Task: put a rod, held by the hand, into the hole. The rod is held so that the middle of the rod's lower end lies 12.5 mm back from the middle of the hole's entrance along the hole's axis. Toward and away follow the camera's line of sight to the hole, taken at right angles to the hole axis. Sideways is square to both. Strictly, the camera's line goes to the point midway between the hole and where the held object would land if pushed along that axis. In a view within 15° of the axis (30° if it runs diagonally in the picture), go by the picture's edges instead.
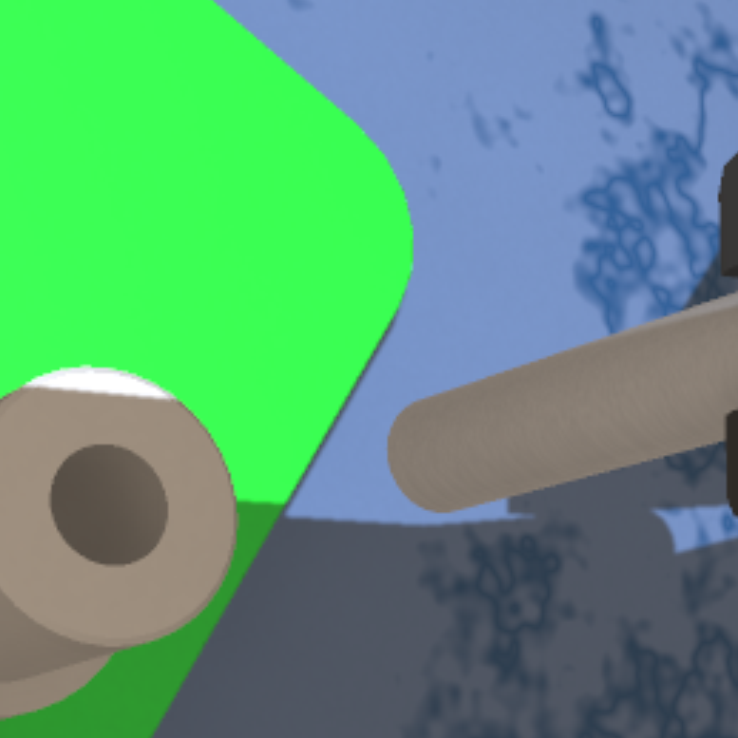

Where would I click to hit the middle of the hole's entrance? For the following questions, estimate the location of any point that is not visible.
[109, 504]

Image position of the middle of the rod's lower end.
[437, 455]

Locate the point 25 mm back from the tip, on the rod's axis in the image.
[723, 369]

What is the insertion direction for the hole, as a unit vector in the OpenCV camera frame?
[-0.63, 0.10, 0.77]

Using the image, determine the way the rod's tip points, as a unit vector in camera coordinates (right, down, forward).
[-0.63, 0.07, 0.77]

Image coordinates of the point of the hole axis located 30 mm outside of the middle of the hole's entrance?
[384, 390]

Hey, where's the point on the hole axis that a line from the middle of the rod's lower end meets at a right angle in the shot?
[211, 462]

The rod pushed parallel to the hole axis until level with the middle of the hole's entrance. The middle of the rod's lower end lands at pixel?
[326, 496]

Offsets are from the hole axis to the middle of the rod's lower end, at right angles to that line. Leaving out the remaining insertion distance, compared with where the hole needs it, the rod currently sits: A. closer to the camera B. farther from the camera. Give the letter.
B

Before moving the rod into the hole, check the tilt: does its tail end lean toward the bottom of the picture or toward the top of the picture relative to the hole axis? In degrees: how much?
down, 2°

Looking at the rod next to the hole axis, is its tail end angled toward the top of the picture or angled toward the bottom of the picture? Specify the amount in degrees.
down, 2°
